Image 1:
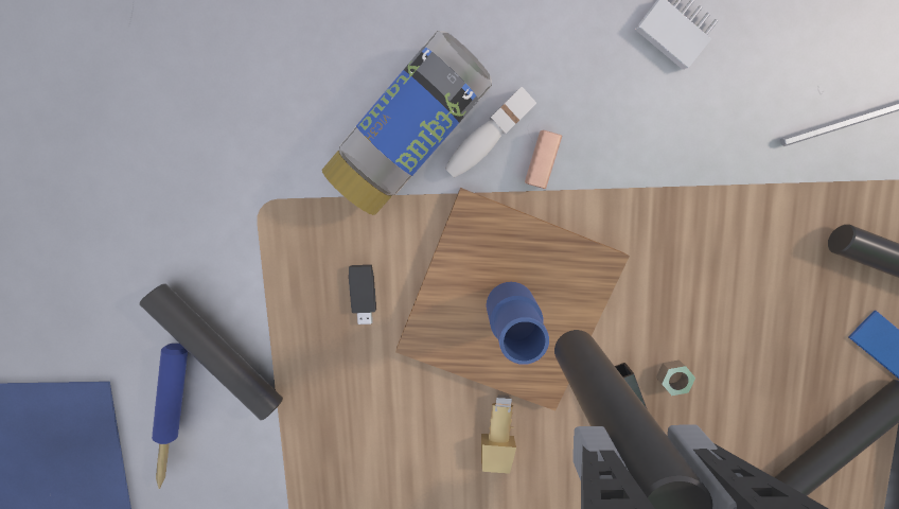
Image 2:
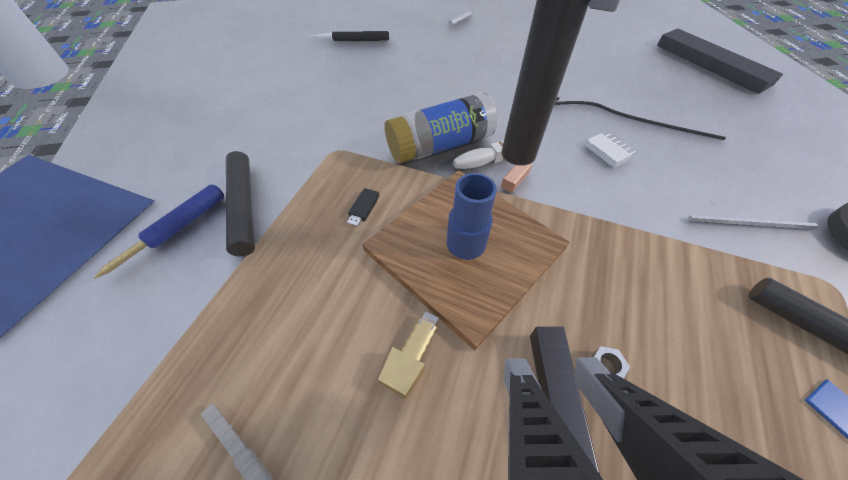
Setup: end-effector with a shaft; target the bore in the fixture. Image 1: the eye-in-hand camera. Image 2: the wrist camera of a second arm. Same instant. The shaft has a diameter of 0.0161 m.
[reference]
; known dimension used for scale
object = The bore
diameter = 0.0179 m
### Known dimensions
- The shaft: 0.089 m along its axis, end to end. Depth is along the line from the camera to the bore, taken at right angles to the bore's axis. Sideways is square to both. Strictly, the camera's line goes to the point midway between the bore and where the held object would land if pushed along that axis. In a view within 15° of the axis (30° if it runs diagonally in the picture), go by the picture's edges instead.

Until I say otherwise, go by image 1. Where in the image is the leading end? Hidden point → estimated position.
x=574, y=349
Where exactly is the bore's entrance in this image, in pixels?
x=524, y=341
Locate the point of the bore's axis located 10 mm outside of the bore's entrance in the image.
x=528, y=350
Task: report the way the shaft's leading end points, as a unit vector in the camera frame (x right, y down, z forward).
[0.00, -0.21, 0.98]
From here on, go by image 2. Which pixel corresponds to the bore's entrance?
x=476, y=186
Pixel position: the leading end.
x=518, y=154
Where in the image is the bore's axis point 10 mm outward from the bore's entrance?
x=478, y=172
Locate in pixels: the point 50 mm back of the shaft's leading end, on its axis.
x=550, y=43
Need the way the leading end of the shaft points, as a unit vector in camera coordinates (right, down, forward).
[0.00, 0.58, 0.82]
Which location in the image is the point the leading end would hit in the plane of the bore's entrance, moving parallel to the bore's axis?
x=508, y=188
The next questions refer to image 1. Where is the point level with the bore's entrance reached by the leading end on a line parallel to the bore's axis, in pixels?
x=562, y=328
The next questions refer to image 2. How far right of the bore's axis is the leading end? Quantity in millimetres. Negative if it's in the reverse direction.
16.5
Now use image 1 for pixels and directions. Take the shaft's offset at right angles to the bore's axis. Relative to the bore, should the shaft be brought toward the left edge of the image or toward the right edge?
It should be brought toward the left edge.
